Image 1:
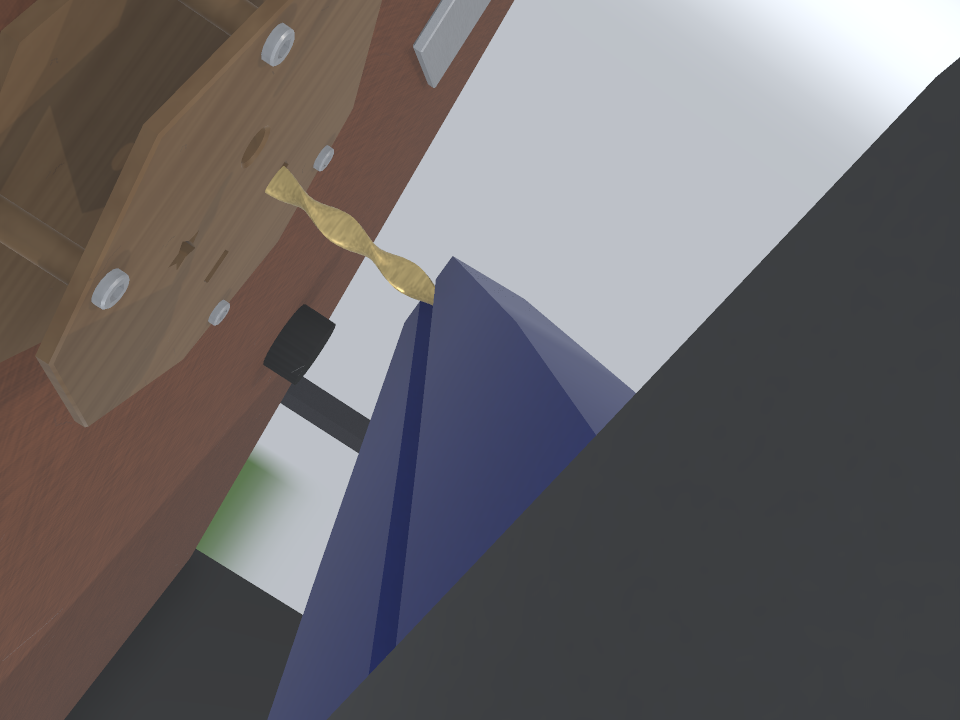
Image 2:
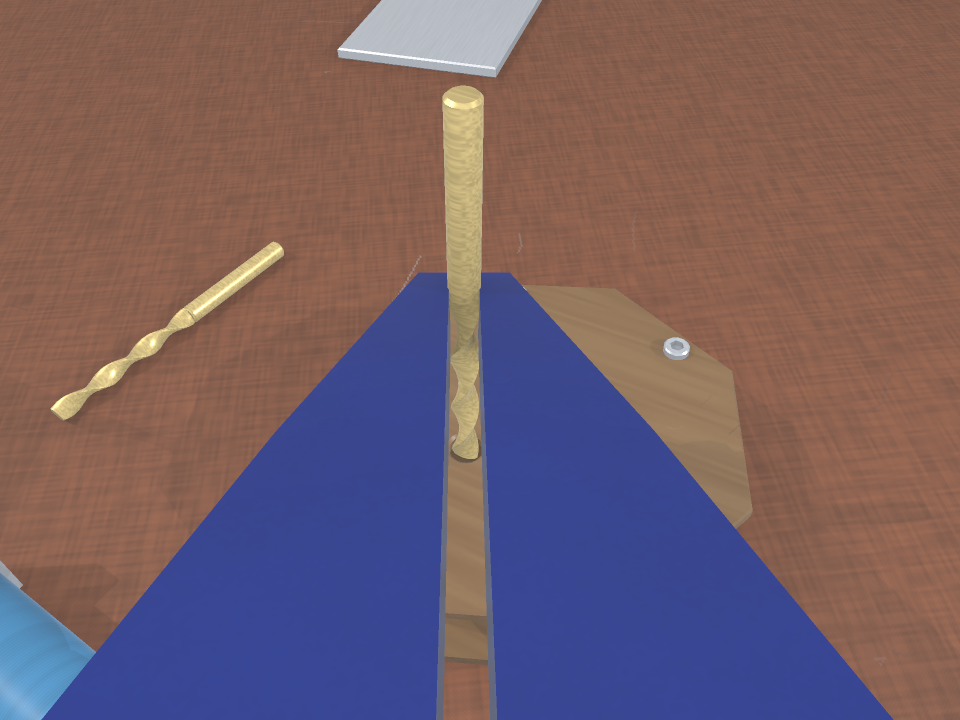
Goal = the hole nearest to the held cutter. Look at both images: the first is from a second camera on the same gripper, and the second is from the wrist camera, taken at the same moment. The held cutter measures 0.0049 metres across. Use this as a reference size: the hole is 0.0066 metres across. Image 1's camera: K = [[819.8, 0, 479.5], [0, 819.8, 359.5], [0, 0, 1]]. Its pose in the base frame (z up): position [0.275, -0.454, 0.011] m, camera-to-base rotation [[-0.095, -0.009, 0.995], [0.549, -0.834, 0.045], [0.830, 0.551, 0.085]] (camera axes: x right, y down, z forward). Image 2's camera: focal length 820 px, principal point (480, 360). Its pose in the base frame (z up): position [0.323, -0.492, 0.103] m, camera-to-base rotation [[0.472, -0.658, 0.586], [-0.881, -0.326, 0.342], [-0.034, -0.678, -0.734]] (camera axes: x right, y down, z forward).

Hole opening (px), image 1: (255, 147)
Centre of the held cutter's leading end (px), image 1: (274, 179)
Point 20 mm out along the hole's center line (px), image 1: (365, 220)
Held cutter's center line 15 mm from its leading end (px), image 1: (357, 240)
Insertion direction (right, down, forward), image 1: [-0.83, -0.55, -0.08]
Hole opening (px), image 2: (466, 447)
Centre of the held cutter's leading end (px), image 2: (465, 452)
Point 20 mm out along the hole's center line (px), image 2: (461, 378)
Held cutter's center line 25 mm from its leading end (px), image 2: (464, 362)
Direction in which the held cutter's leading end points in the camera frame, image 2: [-0.01, 0.66, 0.75]
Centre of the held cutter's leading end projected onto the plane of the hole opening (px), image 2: (466, 472)
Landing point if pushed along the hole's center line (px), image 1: (238, 154)

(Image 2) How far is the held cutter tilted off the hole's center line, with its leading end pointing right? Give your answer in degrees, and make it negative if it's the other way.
-2

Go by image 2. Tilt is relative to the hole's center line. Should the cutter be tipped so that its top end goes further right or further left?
left

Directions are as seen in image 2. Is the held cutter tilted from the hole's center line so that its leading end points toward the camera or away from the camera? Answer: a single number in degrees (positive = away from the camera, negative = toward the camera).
1

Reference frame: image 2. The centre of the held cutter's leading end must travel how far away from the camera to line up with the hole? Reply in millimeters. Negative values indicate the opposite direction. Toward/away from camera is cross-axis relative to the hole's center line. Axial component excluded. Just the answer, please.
6

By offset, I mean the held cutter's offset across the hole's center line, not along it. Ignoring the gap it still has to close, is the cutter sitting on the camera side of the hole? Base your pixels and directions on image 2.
Yes
